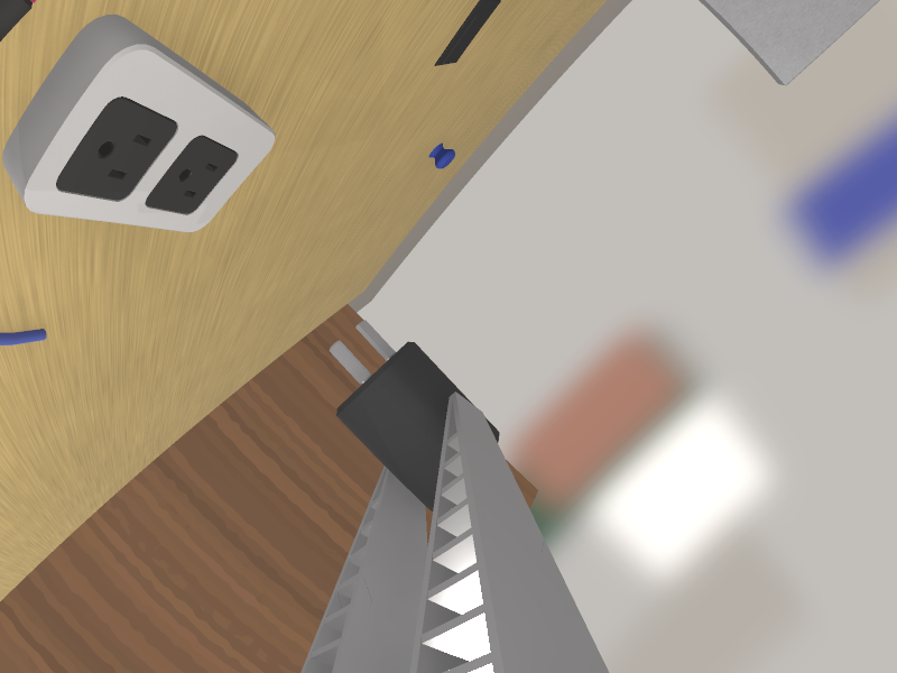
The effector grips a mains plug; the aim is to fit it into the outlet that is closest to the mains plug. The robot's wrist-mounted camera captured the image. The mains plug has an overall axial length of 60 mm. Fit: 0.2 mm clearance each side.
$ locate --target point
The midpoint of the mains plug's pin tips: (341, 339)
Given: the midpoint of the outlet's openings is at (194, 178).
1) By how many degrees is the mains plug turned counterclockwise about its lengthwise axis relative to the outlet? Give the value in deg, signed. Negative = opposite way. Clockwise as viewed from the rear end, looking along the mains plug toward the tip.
13.3
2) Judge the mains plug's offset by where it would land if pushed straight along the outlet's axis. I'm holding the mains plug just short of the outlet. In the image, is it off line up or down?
down
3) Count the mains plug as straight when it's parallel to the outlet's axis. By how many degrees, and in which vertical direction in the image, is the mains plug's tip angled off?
2.0° up
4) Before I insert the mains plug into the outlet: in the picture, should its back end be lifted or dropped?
Lifted
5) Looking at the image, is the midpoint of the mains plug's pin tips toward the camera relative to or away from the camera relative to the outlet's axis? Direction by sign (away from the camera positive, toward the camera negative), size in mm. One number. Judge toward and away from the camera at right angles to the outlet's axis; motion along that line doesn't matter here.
0
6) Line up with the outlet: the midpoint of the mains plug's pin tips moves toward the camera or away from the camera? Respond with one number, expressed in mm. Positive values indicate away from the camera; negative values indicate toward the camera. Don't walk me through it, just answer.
0
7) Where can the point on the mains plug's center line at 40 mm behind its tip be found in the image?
(426, 430)
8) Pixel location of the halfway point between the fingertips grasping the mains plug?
(435, 431)
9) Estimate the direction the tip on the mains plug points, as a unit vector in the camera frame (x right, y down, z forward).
[-0.68, -0.73, -0.05]
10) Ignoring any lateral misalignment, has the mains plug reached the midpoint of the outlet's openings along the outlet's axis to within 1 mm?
No
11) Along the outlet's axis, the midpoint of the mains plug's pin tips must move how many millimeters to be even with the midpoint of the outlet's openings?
80 mm
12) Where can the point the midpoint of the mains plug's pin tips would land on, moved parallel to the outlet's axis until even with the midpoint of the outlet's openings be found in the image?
(191, 179)
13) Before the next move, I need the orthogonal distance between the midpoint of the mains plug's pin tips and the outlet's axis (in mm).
1 mm
